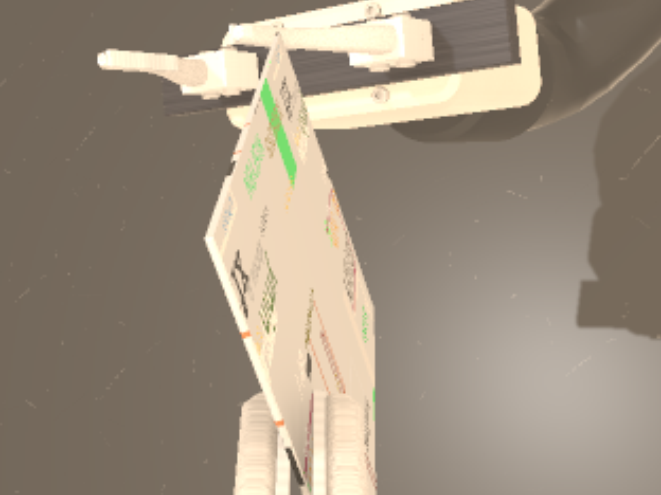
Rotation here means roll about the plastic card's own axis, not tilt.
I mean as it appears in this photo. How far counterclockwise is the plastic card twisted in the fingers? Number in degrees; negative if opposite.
19
